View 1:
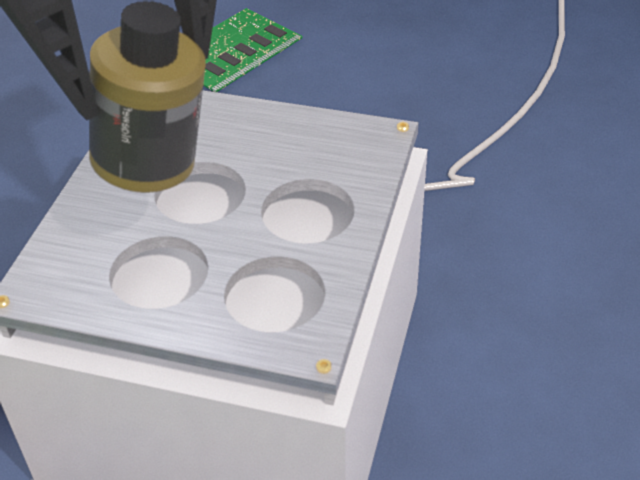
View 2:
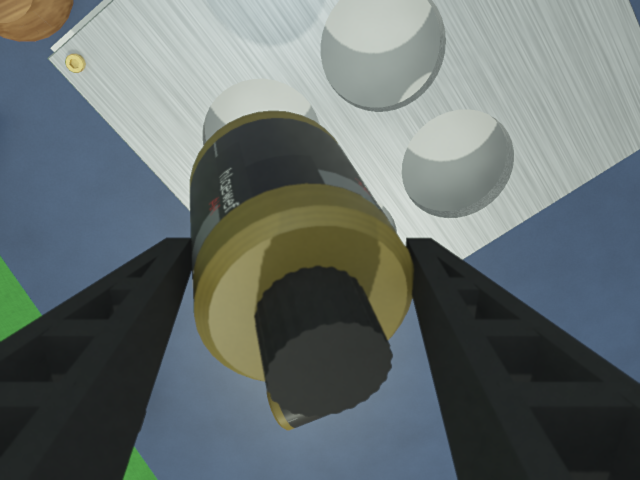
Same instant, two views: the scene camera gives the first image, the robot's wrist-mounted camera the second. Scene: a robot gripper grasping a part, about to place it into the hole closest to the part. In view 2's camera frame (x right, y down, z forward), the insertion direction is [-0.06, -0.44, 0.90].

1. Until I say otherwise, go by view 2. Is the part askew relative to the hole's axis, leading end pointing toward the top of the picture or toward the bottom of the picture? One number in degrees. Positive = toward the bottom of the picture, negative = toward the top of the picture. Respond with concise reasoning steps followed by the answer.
Leading end at (270, 184)
50 mm back along its center line: (322, 345)
If it were straight, that would be at (262, 317)
The difference has a component of 34.7 px toward the bottom of the picture
At about 6.14 px/mm, that's 34.7 / 6.14 = 5.7 mm
Its back end leans asin(5.7 / 50) = 7° that way, so its leading end points toward the top of the picture
So: -7
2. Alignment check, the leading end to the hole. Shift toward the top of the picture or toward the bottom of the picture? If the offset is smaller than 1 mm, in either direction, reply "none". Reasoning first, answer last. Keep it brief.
Leading end at (270, 184), hole at (262, 139)
Gap along the axis ≈ 47.3 mm
Pushed straight in, it lands at (273, 128)
Its miss has a component of 10.8 px toward the top of the picture
Scale that way ≈ 3.32 px/mm
Offset = 10.8 / 3.32 = 3.3 mm
So: Down
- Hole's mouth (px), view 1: (158, 271)
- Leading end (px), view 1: (142, 161)
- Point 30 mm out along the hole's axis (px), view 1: (146, 210)
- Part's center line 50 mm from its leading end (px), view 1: (150, 31)
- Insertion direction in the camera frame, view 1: [0.02, 0.70, 0.71]
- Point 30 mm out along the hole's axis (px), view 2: (258, 172)
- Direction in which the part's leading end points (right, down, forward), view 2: [-0.21, -0.53, 0.82]
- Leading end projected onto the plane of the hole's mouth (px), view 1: (161, 261)
